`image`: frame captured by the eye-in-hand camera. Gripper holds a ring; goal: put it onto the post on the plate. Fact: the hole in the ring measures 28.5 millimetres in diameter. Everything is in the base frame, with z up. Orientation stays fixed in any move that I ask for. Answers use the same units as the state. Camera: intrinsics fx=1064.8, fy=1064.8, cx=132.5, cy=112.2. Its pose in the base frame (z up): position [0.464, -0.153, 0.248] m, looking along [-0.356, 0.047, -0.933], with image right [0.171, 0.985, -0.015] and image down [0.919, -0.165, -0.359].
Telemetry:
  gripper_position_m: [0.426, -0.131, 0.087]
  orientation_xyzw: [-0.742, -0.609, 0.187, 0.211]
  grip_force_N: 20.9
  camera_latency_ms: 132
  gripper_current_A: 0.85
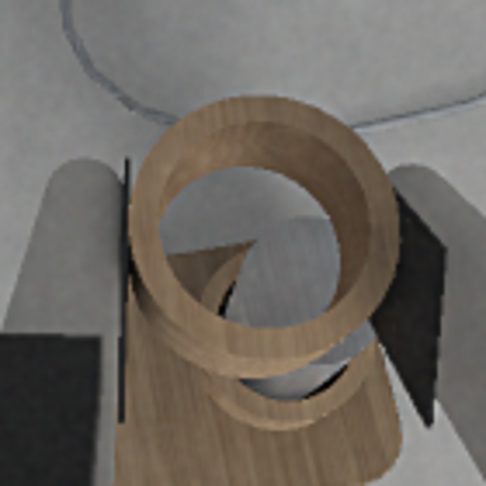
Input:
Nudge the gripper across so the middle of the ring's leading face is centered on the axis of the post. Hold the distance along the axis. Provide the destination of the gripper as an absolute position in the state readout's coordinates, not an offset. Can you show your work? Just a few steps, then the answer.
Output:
Now at [0.426, -0.131, 0.087]
Move by [0.003, 0.013, 0.000]
x: 0.426 + 0.003 = 0.429
y: -0.131 + 0.013 = -0.118
z: 0.087 + 0.000 = 0.087
Final answer: [0.429, -0.118, 0.087]
